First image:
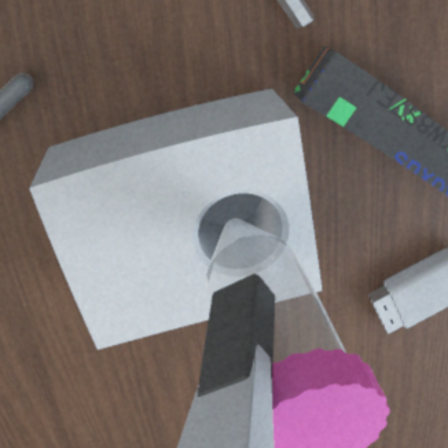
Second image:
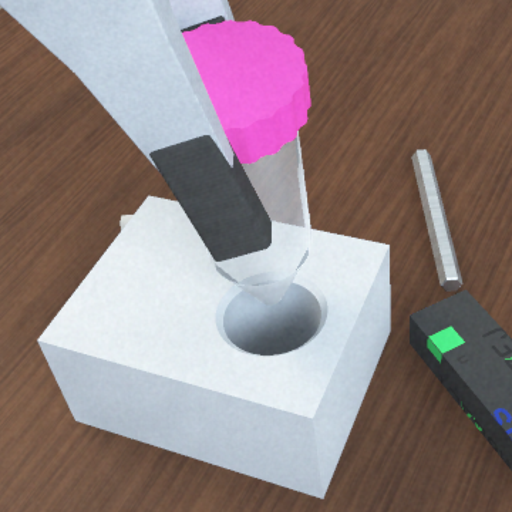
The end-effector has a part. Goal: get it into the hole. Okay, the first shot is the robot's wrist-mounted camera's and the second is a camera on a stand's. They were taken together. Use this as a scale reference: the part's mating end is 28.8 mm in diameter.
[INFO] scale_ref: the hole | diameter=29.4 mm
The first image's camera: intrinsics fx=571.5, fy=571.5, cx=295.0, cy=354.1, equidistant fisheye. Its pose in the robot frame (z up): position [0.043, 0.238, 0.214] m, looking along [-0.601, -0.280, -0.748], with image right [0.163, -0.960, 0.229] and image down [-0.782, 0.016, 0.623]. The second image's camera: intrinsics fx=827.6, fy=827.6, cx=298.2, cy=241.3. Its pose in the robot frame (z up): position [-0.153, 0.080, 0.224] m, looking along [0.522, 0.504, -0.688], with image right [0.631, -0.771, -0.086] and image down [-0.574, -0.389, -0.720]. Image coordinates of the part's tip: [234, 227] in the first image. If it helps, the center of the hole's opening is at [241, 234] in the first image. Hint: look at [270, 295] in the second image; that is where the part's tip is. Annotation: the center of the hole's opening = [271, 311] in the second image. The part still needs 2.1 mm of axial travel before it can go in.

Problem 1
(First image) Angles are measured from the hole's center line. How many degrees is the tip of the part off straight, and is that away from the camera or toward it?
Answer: 8°, toward the camera
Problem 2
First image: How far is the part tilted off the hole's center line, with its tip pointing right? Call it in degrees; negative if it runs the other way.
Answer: -2
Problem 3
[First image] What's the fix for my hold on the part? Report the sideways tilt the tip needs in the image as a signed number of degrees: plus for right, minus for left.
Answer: 2°
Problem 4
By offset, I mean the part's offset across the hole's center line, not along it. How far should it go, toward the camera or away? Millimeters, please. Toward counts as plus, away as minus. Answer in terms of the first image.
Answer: -4.6 mm
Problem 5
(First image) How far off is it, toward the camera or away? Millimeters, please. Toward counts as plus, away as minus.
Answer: +4.6 mm
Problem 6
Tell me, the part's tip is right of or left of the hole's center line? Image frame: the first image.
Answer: left
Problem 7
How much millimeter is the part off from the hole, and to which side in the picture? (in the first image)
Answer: 1.5 mm to the left
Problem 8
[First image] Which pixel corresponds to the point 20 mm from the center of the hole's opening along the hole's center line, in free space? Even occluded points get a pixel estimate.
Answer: [251, 263]
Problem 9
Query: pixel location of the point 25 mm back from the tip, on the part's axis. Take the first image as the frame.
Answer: [252, 273]
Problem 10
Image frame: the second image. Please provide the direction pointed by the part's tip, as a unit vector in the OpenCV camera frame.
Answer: [0.09, 0.61, 0.79]
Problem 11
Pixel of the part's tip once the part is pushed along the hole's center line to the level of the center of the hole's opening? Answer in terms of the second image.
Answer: [271, 299]
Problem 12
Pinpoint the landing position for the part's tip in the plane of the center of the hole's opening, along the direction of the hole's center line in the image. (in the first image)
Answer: [233, 224]
